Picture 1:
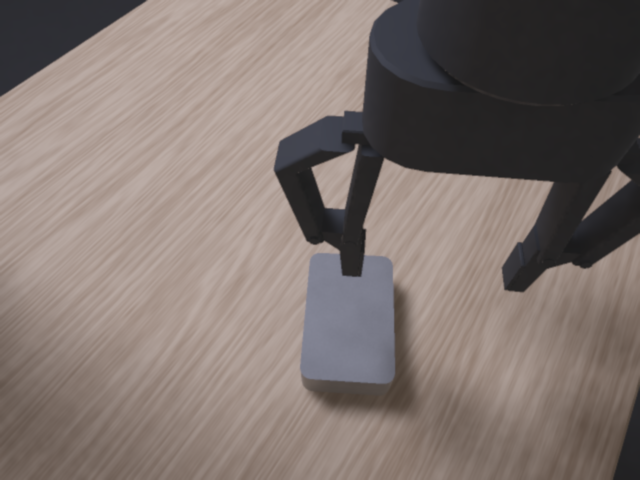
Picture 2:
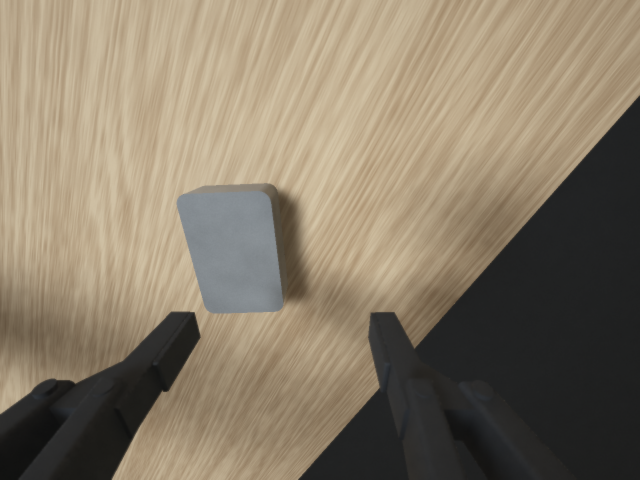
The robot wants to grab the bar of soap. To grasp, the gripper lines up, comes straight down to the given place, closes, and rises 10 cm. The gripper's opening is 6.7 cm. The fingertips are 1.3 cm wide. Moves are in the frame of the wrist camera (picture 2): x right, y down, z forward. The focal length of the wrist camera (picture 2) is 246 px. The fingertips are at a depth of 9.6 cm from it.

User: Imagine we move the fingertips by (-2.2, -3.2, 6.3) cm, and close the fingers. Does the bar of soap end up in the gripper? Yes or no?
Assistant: No

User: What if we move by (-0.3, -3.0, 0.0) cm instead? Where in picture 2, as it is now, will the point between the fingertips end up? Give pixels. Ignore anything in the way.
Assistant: (274, 248)
